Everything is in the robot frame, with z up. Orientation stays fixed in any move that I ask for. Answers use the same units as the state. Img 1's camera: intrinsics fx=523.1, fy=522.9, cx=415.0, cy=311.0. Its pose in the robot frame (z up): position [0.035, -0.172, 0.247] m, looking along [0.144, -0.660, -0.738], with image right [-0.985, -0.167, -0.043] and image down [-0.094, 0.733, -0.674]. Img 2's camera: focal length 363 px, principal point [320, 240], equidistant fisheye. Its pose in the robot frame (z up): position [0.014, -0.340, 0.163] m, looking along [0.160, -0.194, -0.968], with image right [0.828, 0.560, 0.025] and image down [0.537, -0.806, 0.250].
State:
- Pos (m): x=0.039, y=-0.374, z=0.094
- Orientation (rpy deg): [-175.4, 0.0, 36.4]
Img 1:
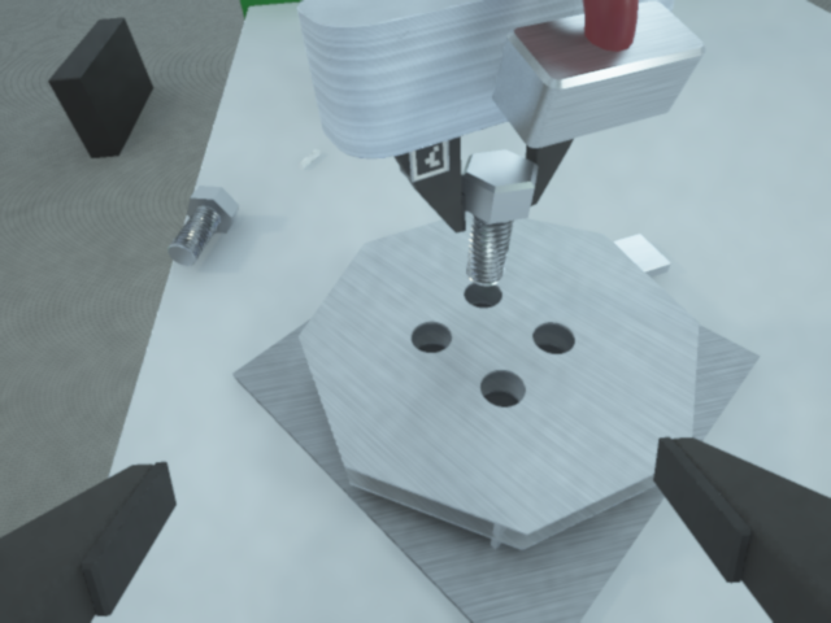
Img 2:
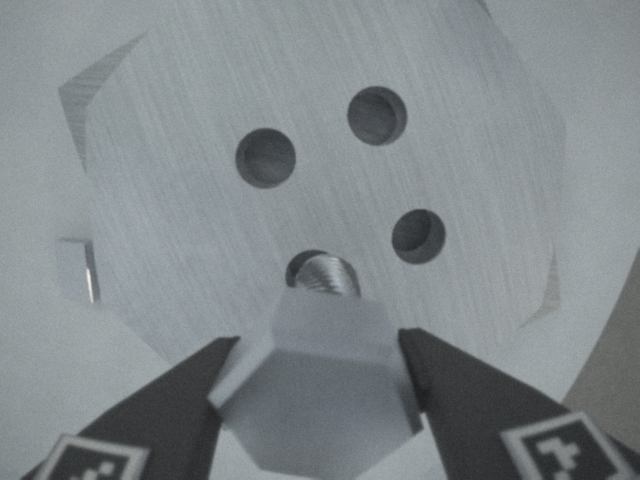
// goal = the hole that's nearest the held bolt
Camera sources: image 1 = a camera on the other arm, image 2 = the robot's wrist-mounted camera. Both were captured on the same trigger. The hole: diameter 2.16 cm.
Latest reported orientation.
[-175.4, 0.0, 36.4]
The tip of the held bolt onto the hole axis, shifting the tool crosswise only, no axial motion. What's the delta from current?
x=0.000, y=-0.007, z=0.000
